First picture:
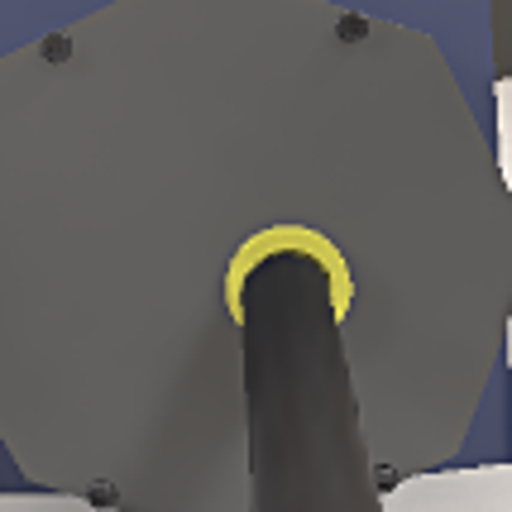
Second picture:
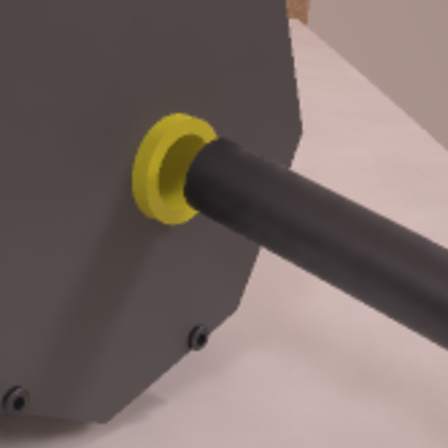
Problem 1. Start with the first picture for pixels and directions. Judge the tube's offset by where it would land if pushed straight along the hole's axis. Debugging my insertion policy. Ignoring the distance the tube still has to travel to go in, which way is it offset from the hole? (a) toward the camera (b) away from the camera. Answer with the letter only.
a
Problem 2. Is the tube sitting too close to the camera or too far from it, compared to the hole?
Too close
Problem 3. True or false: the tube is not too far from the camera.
True
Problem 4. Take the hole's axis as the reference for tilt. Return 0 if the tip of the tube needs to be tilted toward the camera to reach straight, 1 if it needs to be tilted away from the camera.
1
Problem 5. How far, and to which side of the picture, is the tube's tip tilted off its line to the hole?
2° to the left
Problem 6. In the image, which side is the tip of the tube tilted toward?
Left
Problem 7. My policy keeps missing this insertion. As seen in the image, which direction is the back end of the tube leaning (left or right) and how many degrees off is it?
Right, 2 degrees
